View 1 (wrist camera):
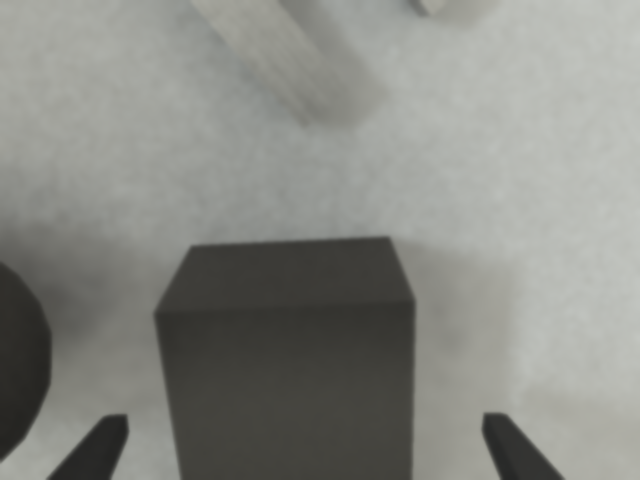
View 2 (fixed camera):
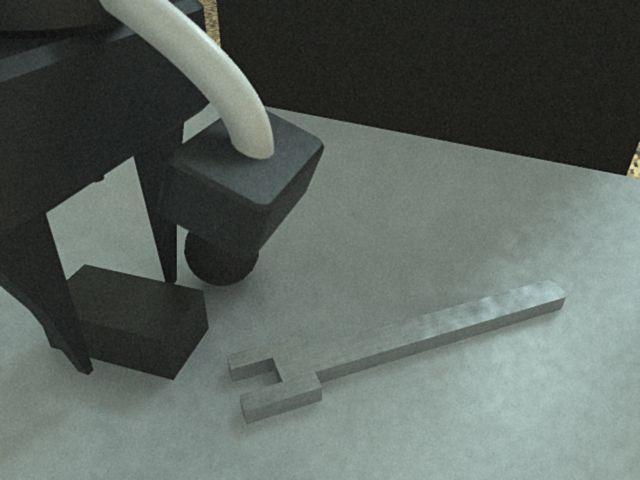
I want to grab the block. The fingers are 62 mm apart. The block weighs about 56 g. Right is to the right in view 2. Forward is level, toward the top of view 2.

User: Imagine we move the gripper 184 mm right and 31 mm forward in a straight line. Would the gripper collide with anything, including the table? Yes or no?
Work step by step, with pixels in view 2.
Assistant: Path of the gripper's tip: (133, 323) to (493, 284)
Height above the table: 13 mm to 13 mm
After 10 mm, a finger hits the ball at (196, 256).
Answer: Yes
